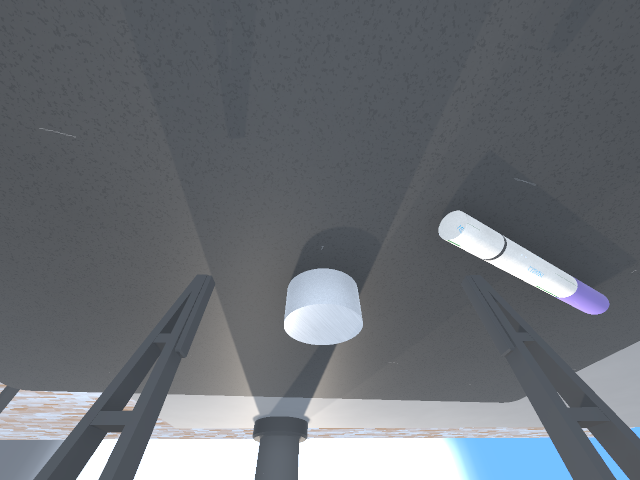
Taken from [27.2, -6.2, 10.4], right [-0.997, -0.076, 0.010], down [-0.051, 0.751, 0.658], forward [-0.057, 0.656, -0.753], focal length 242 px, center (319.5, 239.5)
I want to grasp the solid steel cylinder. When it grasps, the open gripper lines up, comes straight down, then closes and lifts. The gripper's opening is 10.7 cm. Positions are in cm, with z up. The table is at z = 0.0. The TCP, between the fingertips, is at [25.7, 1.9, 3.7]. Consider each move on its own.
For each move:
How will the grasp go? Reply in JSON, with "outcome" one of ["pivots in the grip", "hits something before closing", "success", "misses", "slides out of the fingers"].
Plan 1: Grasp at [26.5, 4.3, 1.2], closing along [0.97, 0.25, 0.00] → {"outcome": "misses"}
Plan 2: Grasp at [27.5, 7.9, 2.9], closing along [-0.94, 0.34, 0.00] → {"outcome": "misses"}
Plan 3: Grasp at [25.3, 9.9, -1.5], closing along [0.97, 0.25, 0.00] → {"outcome": "hits something before closing"}
